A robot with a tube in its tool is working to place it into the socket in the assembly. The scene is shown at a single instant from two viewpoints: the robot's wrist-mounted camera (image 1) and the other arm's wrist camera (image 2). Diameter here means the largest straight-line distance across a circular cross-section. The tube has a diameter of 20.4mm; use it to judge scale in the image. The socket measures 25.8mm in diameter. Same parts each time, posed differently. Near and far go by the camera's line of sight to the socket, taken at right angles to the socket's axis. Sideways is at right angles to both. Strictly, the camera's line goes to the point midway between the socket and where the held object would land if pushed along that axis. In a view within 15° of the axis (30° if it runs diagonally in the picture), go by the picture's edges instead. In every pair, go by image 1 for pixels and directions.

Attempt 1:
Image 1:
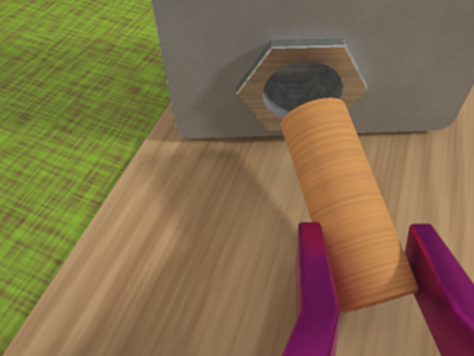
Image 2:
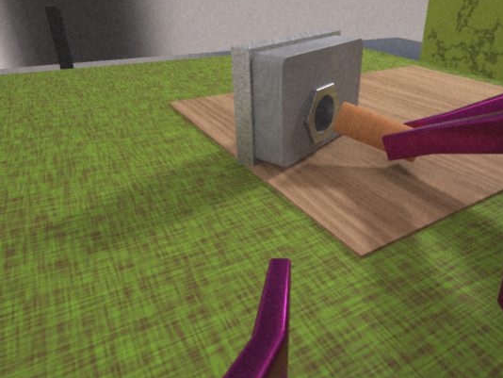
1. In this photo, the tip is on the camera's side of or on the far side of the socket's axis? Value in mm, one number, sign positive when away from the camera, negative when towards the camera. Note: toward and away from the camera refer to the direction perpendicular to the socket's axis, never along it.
0
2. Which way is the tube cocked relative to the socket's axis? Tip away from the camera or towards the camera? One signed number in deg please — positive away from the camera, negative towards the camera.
-17
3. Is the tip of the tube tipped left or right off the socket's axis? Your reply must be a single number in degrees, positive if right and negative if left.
-8
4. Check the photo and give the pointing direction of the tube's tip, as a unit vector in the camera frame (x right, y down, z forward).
[-0.25, -0.87, 0.43]

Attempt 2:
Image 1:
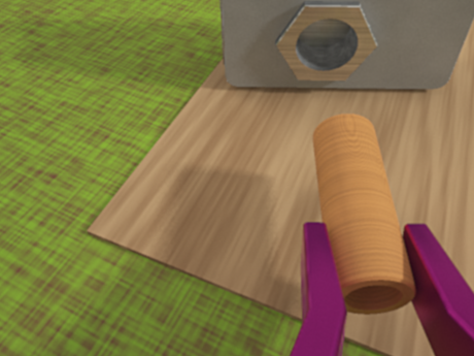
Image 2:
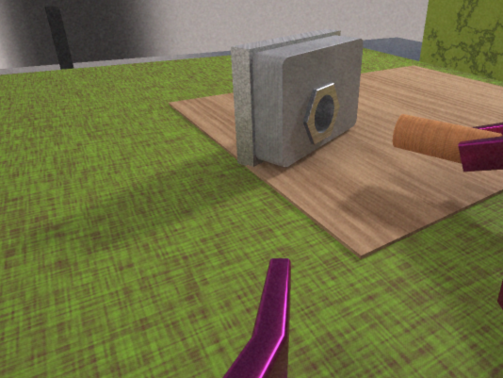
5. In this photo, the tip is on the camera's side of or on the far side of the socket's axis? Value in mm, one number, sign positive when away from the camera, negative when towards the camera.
0
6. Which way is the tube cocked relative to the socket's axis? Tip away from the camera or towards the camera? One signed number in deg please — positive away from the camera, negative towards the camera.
0
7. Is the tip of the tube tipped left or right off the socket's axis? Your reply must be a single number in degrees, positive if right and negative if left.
0
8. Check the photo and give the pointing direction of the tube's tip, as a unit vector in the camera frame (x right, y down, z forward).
[0.01, -0.70, 0.71]

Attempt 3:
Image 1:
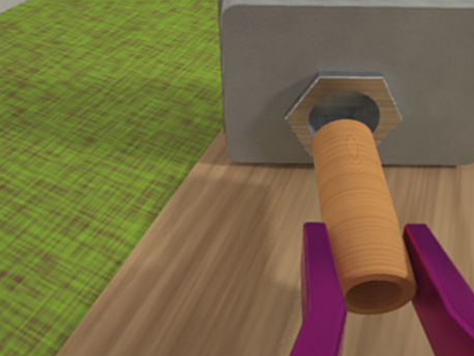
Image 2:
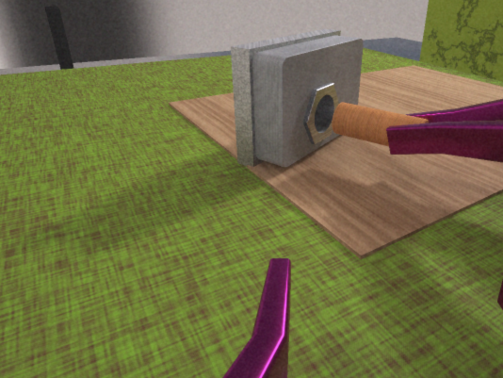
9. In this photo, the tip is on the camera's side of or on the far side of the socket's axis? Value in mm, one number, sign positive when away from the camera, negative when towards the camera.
-1
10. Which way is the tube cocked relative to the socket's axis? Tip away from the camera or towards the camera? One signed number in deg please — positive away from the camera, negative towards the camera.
0
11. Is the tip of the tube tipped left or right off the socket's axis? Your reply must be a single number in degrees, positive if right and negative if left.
0
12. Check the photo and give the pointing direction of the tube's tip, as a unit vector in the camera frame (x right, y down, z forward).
[0.01, -0.64, 0.77]

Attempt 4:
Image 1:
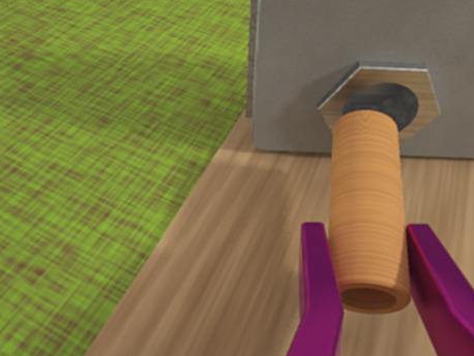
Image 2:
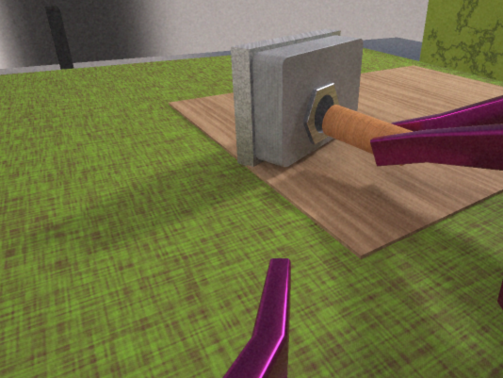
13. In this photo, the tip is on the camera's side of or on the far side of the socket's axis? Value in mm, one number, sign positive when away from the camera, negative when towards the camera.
-2
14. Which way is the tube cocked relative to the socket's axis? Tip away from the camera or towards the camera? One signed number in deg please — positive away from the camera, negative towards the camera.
-1
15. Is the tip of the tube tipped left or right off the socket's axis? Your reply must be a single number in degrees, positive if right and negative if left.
9
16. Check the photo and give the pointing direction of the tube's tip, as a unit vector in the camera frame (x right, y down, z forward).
[0.15, -0.74, 0.66]

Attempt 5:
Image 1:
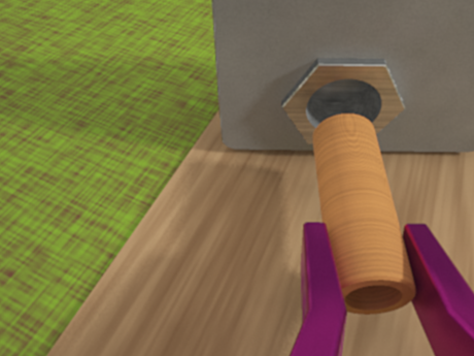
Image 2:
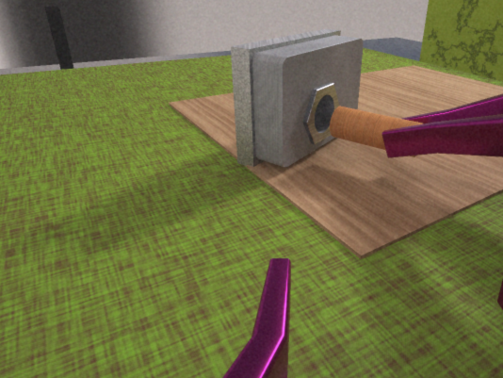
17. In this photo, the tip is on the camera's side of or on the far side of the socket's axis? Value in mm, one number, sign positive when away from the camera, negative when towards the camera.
2
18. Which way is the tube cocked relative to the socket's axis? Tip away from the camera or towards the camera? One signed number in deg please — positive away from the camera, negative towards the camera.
0
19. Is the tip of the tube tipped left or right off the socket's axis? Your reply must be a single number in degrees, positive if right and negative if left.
0
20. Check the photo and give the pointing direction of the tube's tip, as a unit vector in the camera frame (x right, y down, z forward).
[0.01, -0.70, 0.71]

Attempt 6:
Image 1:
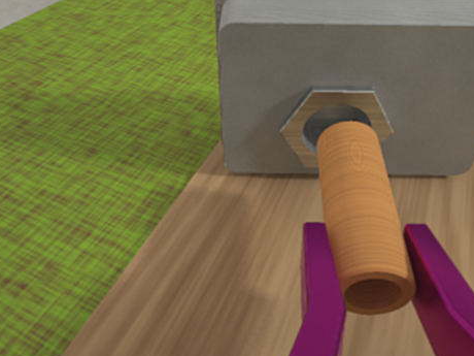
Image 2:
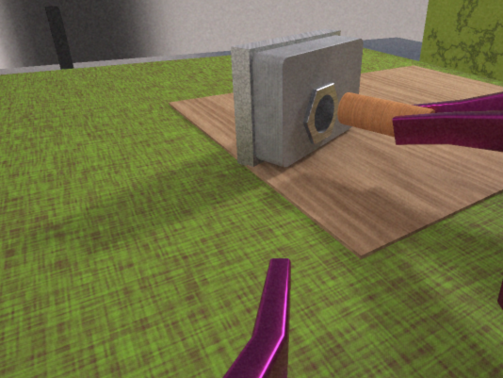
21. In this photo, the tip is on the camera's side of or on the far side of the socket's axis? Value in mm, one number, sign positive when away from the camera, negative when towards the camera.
-6
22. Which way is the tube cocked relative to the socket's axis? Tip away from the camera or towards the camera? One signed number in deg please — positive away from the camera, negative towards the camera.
1
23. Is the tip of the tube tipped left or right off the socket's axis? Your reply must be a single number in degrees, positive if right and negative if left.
2
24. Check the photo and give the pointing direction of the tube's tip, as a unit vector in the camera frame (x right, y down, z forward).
[0.05, -0.62, 0.78]
